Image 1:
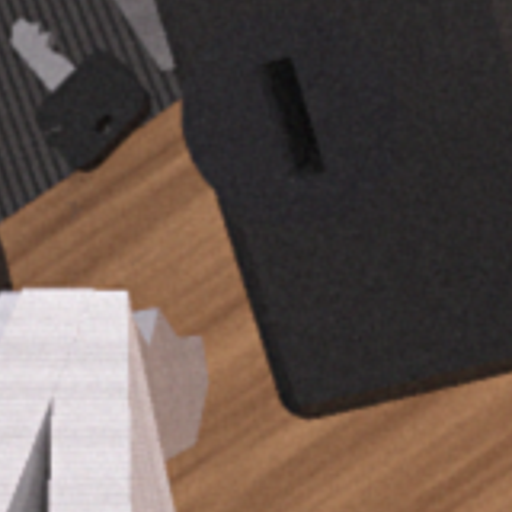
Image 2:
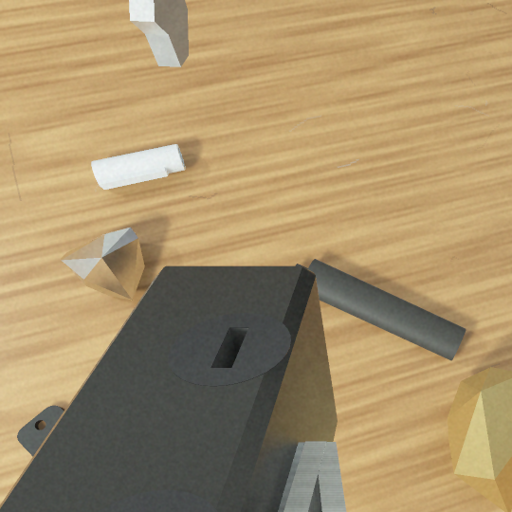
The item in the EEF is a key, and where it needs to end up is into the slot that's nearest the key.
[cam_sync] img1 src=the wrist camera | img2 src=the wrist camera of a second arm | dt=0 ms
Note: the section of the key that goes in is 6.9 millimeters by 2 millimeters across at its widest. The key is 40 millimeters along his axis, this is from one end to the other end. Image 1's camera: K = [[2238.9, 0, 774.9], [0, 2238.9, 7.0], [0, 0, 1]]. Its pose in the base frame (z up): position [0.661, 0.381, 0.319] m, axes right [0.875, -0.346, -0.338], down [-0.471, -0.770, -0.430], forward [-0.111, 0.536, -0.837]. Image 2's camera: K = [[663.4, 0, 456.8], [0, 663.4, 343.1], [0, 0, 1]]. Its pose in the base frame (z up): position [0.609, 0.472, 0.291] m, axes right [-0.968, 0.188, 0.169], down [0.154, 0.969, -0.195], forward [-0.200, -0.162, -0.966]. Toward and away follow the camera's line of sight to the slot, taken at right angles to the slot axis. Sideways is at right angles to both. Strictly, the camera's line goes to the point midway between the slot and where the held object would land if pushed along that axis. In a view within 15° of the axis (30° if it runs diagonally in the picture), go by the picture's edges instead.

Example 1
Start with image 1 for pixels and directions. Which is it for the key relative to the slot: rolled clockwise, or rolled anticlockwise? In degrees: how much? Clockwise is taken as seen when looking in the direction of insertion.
Clockwise, 4°
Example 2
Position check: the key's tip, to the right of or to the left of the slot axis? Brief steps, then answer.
Tip at (184, 362), slot at (291, 118)
Gap along the axis ≈ 28.5 mm
Pushed straight in, it lands at (319, 191)
Its miss has a component of 25.4 px to the right
Scale that way ≈ 17.02 px/mm
Offset = 25.4 / 17.02 = 1.5 mm
So: Right
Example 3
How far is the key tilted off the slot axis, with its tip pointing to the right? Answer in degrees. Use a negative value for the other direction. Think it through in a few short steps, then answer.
Tip at (184, 362)
10 mm back along its center line: (101, 395)
If it were straight, that would be at (117, 446)
The difference has a component of 14.8 px to the left
At about 23.78 px/mm, that's 14.8 / 23.78 = 0.6 mm
Its back end leans asin(0.6 / 10) = 3° that way, so its tip points to the right
So: 3
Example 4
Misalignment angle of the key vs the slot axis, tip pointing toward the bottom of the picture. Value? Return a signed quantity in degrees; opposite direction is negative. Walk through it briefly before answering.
Tip at (184, 362)
10 mm back along its center line: (101, 395)
If it were straight, that would be at (117, 446)
The difference has a component of 48.3 px toward the top of the picture
At about 22.64 px/mm, that's 48.3 / 22.64 = 2.1 mm
Its back end leans asin(2.1 / 10) = 12° that way, so its tip points toward the bottom of the picture
So: 12
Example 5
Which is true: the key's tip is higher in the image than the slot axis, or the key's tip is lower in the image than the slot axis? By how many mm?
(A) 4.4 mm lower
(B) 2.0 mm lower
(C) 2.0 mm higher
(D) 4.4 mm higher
A
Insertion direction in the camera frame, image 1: [0.02, -0.20, 0.98]
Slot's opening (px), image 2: (230, 347)
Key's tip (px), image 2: (173, 60)
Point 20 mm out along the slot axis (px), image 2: (184, 173)
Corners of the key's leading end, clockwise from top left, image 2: (166, 54), (188, 55), (181, 67), (158, 66)
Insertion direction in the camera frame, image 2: [0.00, 0.79, 0.61]
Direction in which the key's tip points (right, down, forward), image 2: [-0.01, 0.64, 0.77]
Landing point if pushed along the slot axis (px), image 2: (238, 322)
